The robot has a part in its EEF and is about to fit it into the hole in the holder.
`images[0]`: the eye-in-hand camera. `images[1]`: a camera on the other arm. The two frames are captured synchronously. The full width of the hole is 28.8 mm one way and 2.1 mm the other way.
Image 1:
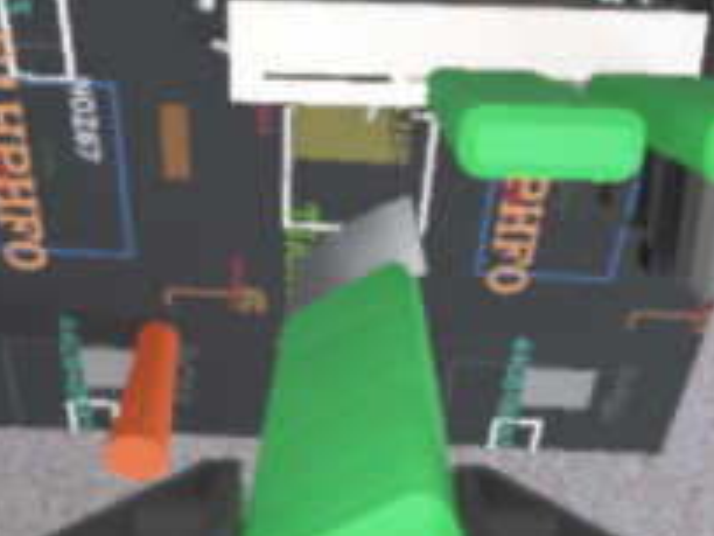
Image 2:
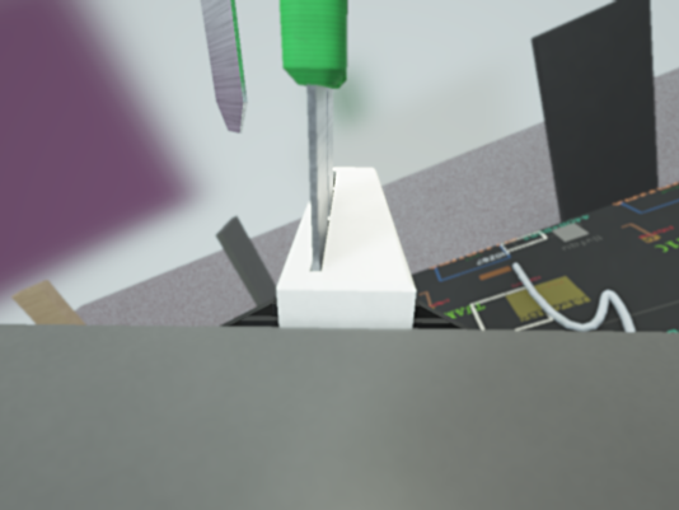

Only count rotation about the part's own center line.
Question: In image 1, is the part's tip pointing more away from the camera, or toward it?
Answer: away
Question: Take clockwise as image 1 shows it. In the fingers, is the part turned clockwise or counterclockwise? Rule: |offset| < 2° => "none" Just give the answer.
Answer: counterclockwise
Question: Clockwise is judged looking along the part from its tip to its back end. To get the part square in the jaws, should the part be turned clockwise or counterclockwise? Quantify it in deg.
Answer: counterclockwise, 31°
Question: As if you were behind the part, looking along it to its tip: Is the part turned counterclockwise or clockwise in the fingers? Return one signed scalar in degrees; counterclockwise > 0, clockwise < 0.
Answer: +31
